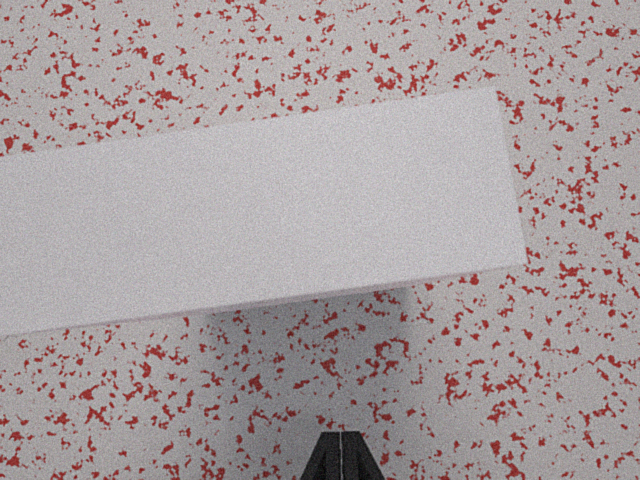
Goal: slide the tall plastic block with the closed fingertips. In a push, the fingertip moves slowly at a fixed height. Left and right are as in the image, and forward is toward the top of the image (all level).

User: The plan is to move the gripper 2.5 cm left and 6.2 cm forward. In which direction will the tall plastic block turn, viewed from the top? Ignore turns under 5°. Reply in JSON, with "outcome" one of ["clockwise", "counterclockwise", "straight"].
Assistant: {"outcome": "clockwise"}

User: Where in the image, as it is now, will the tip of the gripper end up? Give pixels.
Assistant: (259, 240)

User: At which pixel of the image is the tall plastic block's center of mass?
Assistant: (286, 250)

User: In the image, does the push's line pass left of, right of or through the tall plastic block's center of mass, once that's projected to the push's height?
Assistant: Left of it
